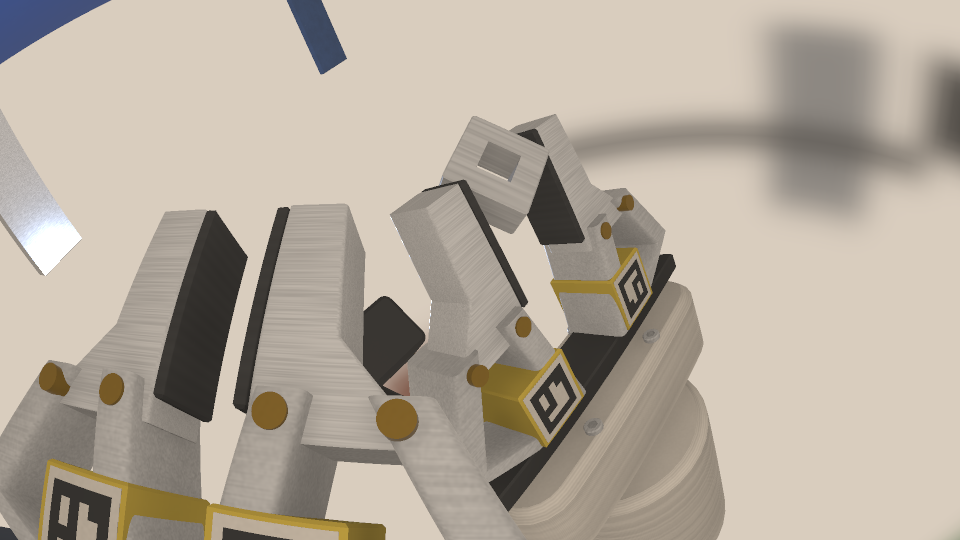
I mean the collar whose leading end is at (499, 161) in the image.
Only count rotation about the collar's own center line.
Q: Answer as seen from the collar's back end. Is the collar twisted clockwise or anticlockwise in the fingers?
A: clockwise
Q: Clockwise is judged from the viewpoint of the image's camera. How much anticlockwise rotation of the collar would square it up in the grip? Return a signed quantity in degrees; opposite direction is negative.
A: -22
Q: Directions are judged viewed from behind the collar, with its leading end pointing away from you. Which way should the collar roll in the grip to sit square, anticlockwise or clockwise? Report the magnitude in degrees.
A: 22° anticlockwise
